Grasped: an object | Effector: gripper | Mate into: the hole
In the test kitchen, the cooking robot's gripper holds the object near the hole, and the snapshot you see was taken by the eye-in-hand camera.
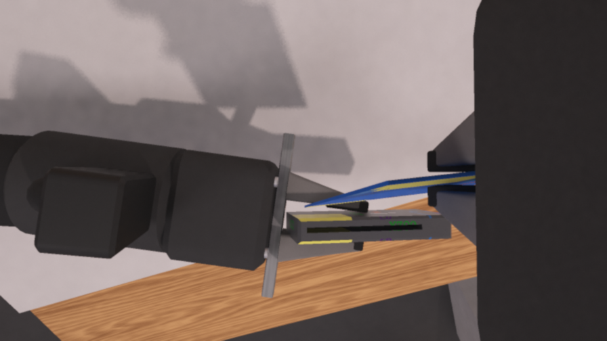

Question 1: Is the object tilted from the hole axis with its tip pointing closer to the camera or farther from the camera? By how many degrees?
Farther, 2 degrees
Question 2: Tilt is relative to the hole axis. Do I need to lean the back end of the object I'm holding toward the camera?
No.
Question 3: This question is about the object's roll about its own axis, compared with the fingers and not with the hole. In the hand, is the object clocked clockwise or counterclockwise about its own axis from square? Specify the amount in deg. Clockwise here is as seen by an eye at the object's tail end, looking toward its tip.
Counterclockwise, 6 degrees
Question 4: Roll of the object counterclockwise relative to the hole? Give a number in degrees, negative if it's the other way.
6
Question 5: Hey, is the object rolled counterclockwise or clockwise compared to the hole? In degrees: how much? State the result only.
Counterclockwise, 6 degrees
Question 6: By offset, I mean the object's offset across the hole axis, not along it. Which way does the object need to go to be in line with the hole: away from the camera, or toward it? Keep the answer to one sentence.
It needs to go away from the camera.
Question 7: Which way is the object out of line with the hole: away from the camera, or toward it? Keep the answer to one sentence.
It is out of line toward the camera.
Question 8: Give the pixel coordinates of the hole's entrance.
(366, 228)
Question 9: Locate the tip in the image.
(367, 199)
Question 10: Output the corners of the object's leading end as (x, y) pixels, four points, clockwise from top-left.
(307, 205), (423, 191), (423, 193), (307, 207)
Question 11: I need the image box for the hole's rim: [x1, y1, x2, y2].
[306, 224, 422, 233]
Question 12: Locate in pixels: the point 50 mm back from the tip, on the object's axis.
(426, 187)
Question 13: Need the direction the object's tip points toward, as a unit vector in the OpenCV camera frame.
[-0.18, 0.14, 0.97]
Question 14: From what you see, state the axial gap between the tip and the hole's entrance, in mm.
15.2 mm
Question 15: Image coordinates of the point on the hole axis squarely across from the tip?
(378, 233)
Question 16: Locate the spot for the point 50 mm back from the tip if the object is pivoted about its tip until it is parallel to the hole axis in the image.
(428, 207)
